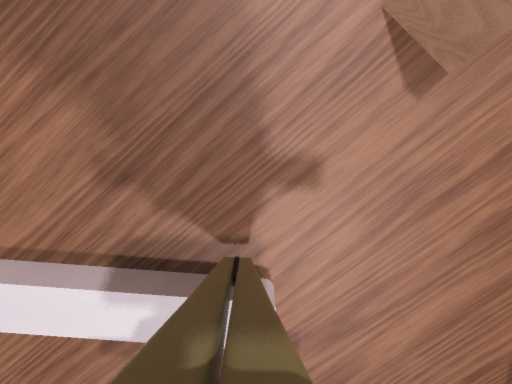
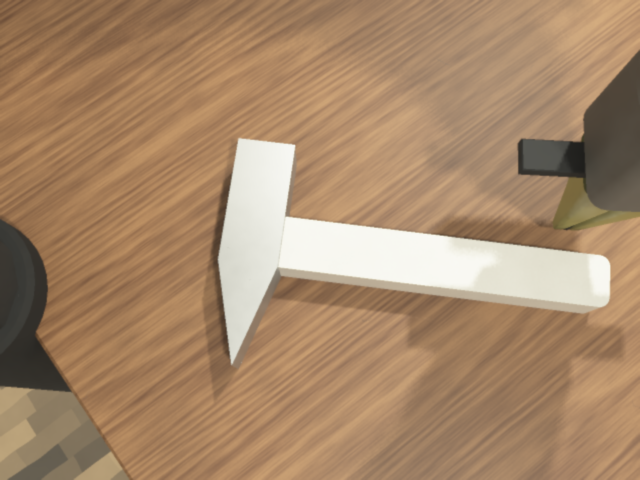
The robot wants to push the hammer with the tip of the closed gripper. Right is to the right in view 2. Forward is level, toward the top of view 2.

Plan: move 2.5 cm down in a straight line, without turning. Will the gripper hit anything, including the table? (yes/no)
yes
